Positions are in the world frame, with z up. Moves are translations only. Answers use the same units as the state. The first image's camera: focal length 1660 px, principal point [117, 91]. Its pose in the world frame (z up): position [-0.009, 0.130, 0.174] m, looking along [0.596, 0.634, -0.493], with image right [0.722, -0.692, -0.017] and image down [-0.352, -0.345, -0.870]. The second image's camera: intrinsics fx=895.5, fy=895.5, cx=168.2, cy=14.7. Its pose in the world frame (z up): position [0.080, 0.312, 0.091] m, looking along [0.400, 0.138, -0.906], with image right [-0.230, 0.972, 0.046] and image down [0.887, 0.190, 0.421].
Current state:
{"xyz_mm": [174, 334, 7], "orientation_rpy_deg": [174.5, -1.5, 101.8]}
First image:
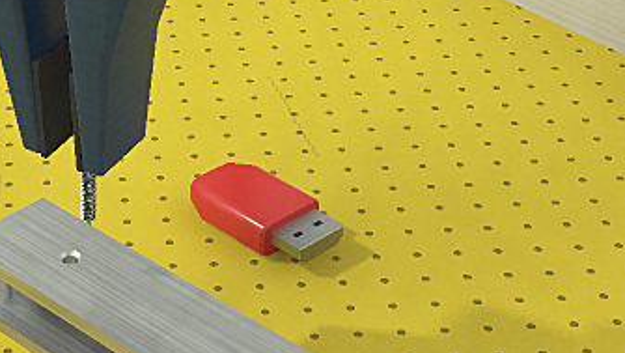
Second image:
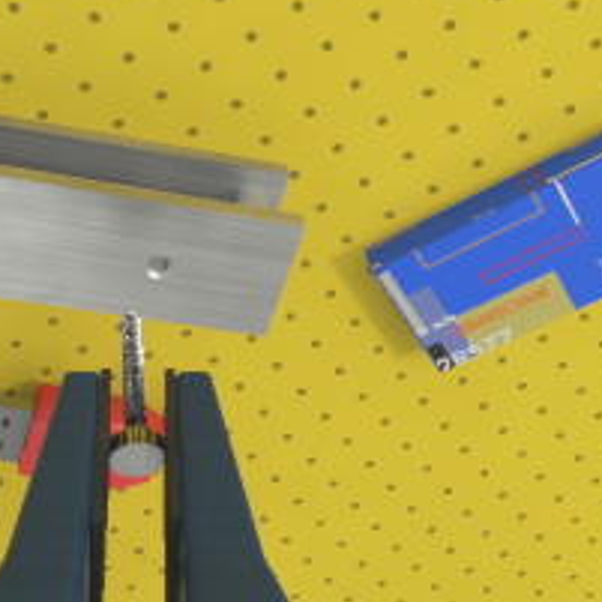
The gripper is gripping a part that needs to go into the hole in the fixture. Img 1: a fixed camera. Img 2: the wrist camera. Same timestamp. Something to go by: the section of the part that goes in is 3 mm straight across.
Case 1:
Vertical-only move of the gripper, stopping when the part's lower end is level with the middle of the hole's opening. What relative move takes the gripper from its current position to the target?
[0, 0, -11]
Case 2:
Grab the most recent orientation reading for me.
[174.5, -1.5, 101.8]
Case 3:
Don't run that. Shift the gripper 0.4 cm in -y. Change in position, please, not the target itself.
[0, -4, 0]
